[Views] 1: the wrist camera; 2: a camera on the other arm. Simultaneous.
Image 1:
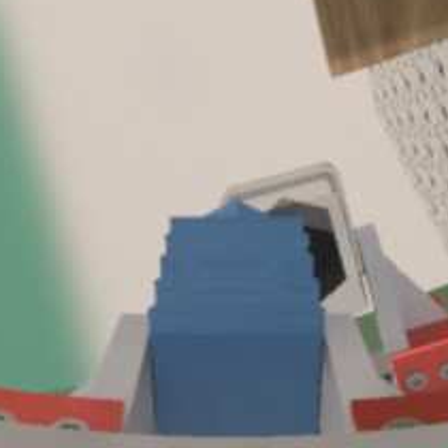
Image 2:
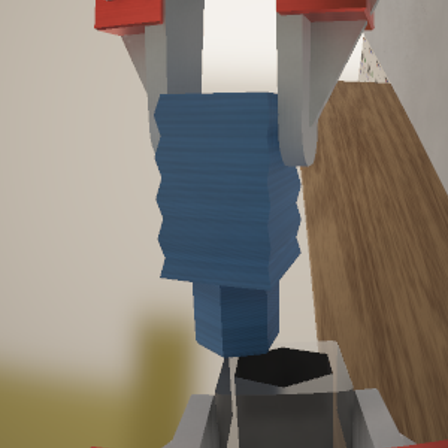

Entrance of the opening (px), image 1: [296, 268]
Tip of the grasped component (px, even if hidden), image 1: [236, 239]
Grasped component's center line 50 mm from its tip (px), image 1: [236, 379]
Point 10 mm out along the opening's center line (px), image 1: [297, 285]
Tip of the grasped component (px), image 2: [238, 340]
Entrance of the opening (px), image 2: [283, 365]
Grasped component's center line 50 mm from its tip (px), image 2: [233, 124]
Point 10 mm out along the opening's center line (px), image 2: [281, 322]
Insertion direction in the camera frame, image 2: [0.03, 1.00, -0.08]
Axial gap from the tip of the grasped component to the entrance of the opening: 2.4 mm
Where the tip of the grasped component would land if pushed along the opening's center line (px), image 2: [238, 349]
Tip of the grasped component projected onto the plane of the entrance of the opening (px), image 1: [236, 236]
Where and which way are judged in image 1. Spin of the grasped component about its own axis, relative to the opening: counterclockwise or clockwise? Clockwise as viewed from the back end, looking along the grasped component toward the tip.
Clockwise
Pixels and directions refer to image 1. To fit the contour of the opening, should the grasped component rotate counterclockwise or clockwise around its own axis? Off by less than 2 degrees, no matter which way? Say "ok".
Counterclockwise
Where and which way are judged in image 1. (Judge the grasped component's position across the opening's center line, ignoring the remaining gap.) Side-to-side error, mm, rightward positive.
-12.8 mm
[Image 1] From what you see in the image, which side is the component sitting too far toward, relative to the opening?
The left
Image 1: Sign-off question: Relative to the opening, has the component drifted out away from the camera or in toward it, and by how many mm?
In toward the camera, 7.1 mm
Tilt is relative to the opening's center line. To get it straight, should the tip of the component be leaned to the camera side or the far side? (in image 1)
Lean it 6.3° to the far side.
